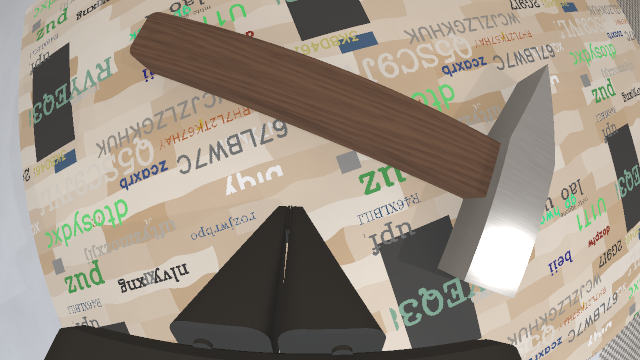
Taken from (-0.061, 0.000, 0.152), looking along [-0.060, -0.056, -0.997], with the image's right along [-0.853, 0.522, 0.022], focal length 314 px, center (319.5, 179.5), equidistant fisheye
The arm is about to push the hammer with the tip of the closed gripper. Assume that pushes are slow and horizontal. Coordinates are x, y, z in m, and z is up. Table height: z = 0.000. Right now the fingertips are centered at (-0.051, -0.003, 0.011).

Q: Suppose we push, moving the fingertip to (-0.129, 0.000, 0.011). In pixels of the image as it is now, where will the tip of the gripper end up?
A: (433, 131)

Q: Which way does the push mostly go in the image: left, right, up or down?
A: right

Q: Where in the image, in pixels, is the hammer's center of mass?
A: (490, 182)

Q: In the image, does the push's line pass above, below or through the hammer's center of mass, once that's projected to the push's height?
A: Above it

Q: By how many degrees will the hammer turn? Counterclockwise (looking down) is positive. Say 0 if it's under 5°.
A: -25
